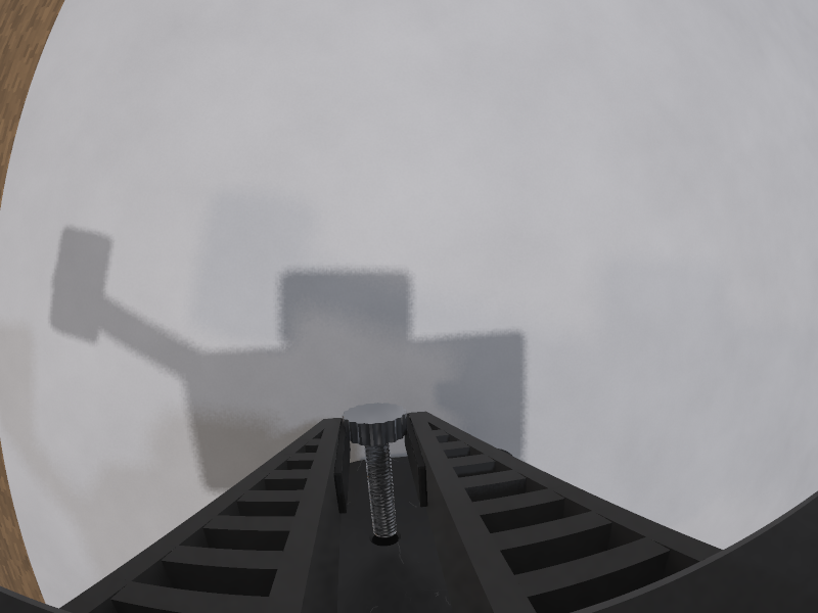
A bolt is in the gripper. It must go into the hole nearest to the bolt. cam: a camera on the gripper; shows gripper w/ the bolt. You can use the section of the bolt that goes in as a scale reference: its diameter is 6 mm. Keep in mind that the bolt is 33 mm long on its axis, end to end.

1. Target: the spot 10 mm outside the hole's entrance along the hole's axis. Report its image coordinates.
(382, 506)

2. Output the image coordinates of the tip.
(385, 531)

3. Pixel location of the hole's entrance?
(385, 536)

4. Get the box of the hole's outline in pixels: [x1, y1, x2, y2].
[371, 529, 398, 544]

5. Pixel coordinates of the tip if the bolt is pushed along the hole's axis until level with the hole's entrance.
(387, 549)

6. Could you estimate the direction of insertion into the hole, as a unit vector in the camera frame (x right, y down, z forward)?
[0.06, 1.00, 0.08]

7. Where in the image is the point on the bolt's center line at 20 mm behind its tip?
(378, 463)

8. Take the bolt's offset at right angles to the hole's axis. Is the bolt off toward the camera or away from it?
toward

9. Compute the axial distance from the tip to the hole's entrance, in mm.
6

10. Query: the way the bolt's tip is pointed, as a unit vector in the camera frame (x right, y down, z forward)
[0.06, 1.00, 0.08]

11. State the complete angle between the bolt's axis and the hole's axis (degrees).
0
